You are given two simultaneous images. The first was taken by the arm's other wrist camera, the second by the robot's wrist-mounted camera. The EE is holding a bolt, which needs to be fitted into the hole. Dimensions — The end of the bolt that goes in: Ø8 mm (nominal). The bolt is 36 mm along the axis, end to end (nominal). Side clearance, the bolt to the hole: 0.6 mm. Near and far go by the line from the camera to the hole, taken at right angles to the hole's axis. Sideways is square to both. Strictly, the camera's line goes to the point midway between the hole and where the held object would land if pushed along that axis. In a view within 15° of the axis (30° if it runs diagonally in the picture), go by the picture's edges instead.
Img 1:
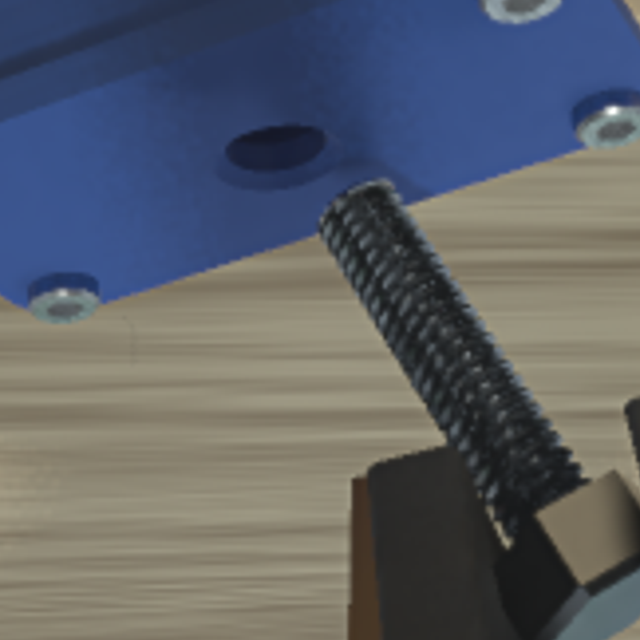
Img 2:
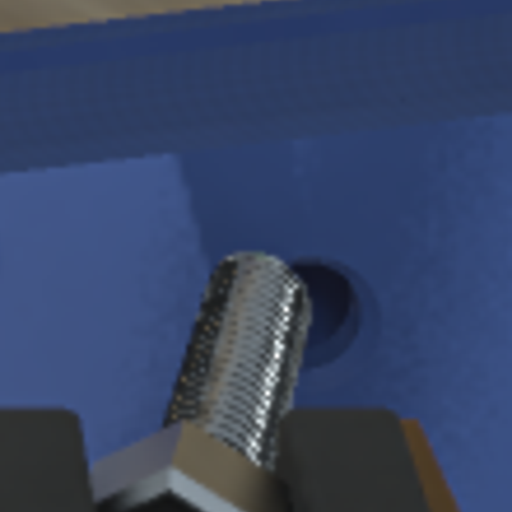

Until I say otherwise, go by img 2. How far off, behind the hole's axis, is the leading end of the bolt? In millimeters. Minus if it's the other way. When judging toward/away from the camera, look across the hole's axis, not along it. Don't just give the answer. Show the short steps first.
Img 2: tip at (258, 298), hole at (308, 324)
Img 1: tip at (354, 207), hole at (277, 158)
Let g be the gap along the axis, d the offset away from img 2's camera, and s the offset to the right in img 2
s ≈ -2.6 mm
In img 2 it looks -3.0 mm out along the axis: 0.57 g + 0.82 d + 0.01 s = -3.0
In img 1 it looks 4.8 mm out along the axis: 0.89 g - 0.35 d + 0.29 s = 4.8
Solving: g = 3.8 mm, d = -6.3 mm
Answer: -6.3
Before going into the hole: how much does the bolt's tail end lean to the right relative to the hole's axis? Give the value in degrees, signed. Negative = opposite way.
-19
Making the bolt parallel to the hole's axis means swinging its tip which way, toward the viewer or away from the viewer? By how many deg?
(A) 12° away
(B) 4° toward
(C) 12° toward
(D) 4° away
C
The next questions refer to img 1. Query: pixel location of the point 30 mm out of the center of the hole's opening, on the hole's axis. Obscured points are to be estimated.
(332, 532)
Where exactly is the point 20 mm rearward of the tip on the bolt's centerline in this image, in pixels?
(485, 411)
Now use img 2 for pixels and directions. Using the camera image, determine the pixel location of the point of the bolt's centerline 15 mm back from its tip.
(230, 403)
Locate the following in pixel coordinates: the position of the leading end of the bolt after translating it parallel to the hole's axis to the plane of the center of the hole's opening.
(245, 271)
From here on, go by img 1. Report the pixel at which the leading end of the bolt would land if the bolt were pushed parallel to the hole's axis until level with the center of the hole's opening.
(346, 166)
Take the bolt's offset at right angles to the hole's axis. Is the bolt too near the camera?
No
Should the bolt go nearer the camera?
Yes
